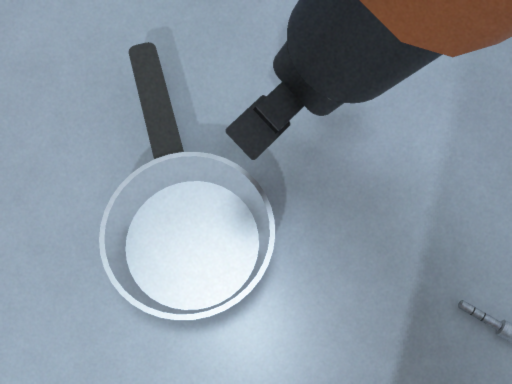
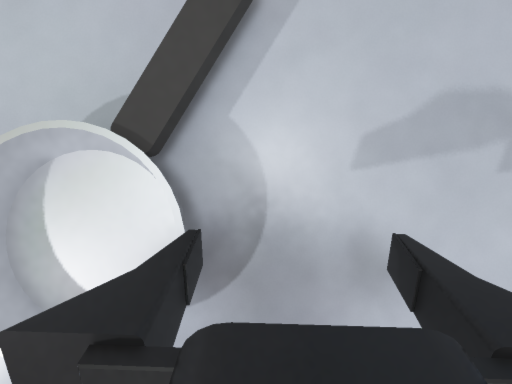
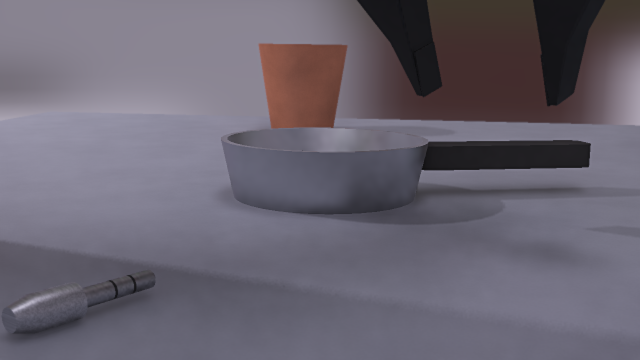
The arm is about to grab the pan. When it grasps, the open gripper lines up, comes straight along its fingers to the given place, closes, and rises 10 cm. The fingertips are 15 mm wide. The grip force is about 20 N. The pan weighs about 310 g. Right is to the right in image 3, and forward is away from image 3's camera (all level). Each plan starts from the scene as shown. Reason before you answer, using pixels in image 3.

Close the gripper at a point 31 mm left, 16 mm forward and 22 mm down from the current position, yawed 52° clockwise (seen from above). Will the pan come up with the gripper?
Open fingertips: (414, 145) and (419, 129)
Their height above the table: 41 mm
Way in: clear.
Between the pads: nothing. They close 6 mm short of it.
Answer: No

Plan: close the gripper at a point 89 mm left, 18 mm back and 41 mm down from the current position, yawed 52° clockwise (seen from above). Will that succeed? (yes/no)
Open fingertips: (283, 200) and (311, 173)
Their height above the table: 22 mm
Way in: a finger hits the pan at (289, 151).
Answer: no

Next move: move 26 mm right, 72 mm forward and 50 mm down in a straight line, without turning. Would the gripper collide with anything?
Path of the gripper's tip: (490, 95) to (504, 175)
Height above the table: 63 mm to 13 mm
After 63 mm, a finger hits the pan at (444, 146).
Answer: Yes
